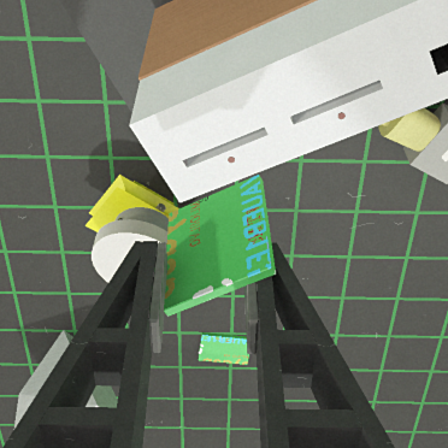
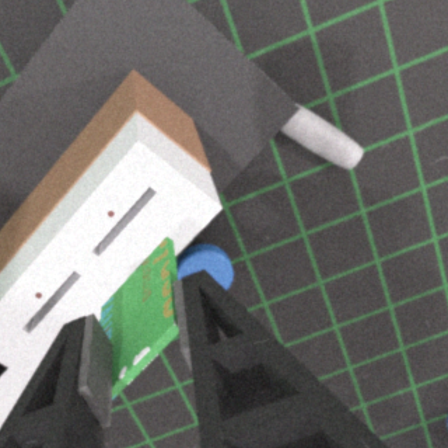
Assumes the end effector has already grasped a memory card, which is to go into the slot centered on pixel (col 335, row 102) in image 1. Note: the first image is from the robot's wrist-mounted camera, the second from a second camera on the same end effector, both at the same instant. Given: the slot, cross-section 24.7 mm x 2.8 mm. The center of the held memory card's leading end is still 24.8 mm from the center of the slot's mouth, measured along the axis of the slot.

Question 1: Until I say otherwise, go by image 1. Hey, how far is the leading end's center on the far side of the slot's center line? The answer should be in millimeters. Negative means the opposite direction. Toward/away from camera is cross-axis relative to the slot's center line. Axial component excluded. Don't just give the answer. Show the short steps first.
Image 1: leading end at (215, 196), slot at (335, 102)
Image 2: leading end at (136, 274), slot at (51, 302)
Let g be the gap along the axis, d the offset away from image 1's camera, and s the offset to the right in image 1
s ≈ -32.3 mm
In image 1 it looks 13.4 mm out along the axis: 0.5 g + 0.85 d + 0.16 s = 13.4
In image 2 it looks -9.5 mm out along the axis: 0.56 g - 0.58 d + 0.6 s = -9.5
Solving: g = 25.0 mm, d = 7.1 mm
Answer: 7.1
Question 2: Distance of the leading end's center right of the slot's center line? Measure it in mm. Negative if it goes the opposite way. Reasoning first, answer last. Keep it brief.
Leading end at (215, 196), slot at (335, 102)
Gap along the axis ≈ 24.8 mm
Pushed straight in, it lands at (216, 141)
Its miss has a component of 123.1 px left
Scale that way ≈ 3.81 px/mm
Offset = 123.1 / 3.81 = 32.3 mm
Answer: -32.3
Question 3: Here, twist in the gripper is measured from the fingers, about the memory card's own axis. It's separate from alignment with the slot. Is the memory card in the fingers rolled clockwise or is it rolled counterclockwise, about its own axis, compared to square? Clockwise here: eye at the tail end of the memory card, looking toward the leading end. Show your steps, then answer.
Across its leading end, its midline runs from (171, 216) to (260, 177)
Square in the fingers, that would run from (164, 197) to (265, 196)
So it's rolled about 28° counterclockwise
Answer: counterclockwise
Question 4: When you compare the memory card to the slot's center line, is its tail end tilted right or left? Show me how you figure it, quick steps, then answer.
Leading end at (215, 196)
30 mm back along its center line: (218, 285)
If it were straight, that would be at (213, 287)
The difference has a component of 5.1 px right
At about 4.98 px/mm, that's 5.1 / 4.98 = 1.0 mm
Its tail end leans asin(1.0 / 30) = 2° that way, so its leading end points left
Answer: right
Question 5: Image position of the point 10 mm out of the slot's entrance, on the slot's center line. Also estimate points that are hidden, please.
(341, 122)
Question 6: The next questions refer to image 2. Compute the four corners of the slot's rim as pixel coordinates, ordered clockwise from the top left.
(74, 270), (82, 275), (29, 334), (21, 329)
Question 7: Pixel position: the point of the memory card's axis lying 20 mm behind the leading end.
(136, 328)
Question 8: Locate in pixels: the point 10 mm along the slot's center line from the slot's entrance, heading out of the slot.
(47, 324)
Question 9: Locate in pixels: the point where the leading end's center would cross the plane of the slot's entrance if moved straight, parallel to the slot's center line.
(134, 225)
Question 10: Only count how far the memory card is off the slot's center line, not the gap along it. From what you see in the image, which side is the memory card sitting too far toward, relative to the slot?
The right
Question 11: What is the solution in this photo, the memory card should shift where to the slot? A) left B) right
A
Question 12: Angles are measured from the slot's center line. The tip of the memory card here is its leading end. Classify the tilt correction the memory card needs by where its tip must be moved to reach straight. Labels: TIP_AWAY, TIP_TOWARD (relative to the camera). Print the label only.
TIP_AWAY
